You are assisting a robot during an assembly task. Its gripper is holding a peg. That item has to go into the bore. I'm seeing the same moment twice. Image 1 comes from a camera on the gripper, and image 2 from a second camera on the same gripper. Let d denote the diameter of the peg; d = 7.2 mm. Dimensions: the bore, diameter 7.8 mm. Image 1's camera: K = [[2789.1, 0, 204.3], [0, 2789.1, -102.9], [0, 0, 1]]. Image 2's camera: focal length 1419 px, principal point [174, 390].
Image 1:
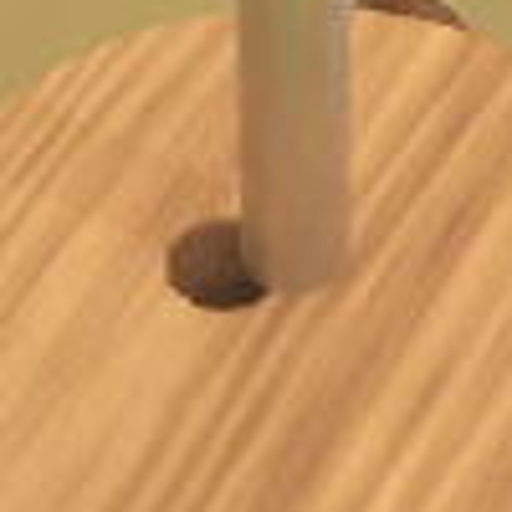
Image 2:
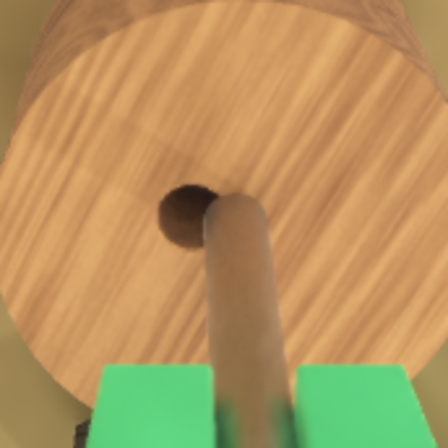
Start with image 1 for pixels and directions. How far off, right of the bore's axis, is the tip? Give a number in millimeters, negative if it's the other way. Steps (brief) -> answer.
Tip at [296, 261], bore at [223, 262]
Gap along the axis ≈ 0.1 mm
Pushed straight in, it lands at [296, 263]
Its miss has a component of 72.5 px right
Scale that way ≈ 15.0 px/mm
Offset = 72.5 / 15.0 = 4.8 mm
Answer: 4.8
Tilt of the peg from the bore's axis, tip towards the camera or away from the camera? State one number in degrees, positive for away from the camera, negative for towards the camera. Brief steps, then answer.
Tip at [296, 261]
20 mm back along its center line: [293, 48]
If it were straight, that would be at [293, 48]
The difference has a component of 0.0 px towards the camera
At about 11.43 px/mm, that's 0.0 / 11.43 = 0.0 mm
Its back end leans asin(0.0 / 20) = 0° that way
Answer: 0
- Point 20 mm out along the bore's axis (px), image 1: [215, 50]
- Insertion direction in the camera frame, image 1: [0.03, 0.75, 0.67]
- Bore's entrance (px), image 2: [191, 218]
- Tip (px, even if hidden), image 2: [235, 219]
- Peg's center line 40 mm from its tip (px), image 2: [251, 407]
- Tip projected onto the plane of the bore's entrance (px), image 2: [235, 219]
